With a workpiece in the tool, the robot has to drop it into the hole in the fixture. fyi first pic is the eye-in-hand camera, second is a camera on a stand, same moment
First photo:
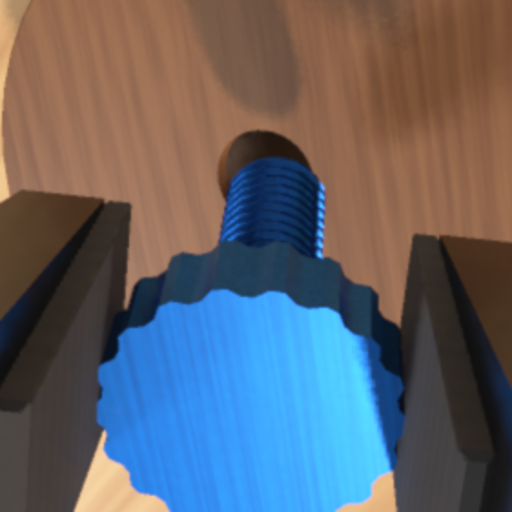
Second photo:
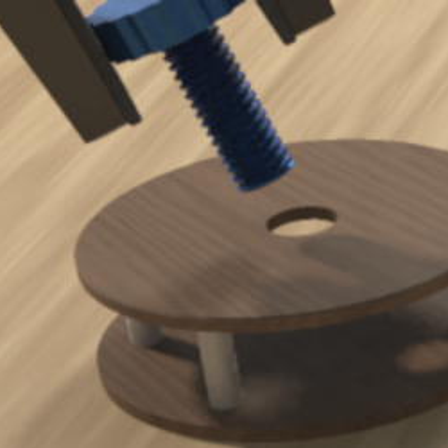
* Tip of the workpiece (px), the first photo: (276, 198)
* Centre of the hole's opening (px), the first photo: (265, 179)
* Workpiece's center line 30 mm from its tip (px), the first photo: (252, 395)
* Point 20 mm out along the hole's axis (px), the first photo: (186, 246)
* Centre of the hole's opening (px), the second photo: (301, 220)
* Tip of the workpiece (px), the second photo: (266, 177)
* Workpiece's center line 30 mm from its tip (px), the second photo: (167, 1)
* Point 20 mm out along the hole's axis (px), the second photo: (282, 100)
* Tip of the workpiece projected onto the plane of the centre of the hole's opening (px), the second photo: (276, 231)
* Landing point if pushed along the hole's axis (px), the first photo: (307, 170)

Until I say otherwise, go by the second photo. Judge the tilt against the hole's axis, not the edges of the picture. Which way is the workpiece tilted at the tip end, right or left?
Right

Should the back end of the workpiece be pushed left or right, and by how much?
Right, 19°

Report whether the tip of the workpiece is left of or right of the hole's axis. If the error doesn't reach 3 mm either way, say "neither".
Left

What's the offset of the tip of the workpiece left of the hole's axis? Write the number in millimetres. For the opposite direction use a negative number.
4.2

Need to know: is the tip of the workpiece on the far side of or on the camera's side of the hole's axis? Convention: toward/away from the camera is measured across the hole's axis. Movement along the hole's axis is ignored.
Camera's side

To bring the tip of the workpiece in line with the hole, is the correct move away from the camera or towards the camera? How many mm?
Away, 2.8 mm

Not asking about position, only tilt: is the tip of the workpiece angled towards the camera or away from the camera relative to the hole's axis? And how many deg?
Towards, 6°

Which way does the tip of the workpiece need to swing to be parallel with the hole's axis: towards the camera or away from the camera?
Away

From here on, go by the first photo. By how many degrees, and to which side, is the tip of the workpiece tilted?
17° to the left
